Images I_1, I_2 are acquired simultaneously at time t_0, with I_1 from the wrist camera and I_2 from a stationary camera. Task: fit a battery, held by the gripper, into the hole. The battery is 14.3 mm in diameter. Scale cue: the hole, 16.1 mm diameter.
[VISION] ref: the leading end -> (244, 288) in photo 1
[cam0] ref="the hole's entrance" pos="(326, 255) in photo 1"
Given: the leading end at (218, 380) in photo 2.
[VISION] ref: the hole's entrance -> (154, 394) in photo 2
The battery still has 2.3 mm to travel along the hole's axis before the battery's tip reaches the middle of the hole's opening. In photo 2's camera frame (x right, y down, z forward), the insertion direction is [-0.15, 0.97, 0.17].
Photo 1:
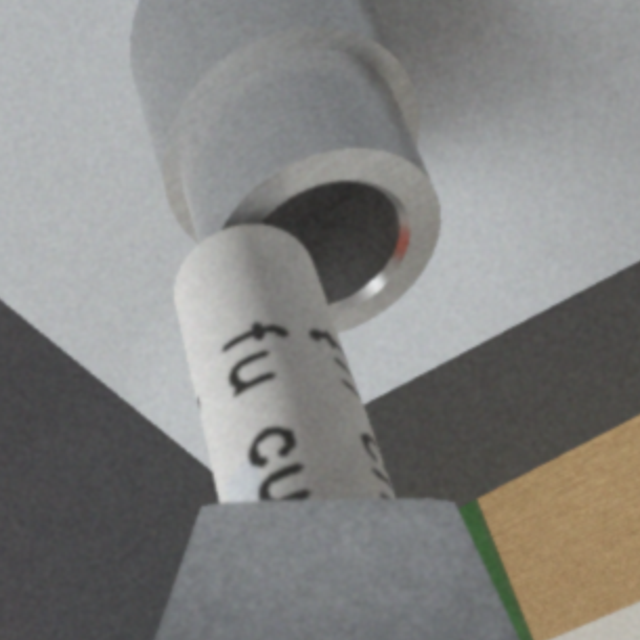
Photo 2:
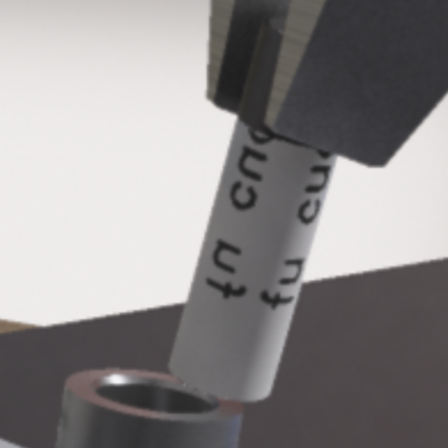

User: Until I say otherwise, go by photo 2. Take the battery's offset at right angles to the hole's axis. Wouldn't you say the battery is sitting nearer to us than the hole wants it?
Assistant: No
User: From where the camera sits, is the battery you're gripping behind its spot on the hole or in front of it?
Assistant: Behind
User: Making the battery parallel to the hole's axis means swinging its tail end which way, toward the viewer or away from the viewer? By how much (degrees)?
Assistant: away, 7.2 degrees
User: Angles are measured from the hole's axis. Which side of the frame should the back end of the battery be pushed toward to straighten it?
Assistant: Left
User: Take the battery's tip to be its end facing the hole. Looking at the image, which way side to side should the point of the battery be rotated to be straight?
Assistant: Right
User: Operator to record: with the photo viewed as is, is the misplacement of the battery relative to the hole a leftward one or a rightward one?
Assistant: Rightward
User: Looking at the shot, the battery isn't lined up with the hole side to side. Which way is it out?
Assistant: Right
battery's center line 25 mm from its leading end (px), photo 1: (297, 470)
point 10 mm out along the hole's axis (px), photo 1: (353, 330)
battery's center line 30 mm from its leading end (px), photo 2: (276, 176)
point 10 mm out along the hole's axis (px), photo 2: (165, 322)
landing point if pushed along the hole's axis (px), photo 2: (216, 396)
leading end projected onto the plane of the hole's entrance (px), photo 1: (239, 270)
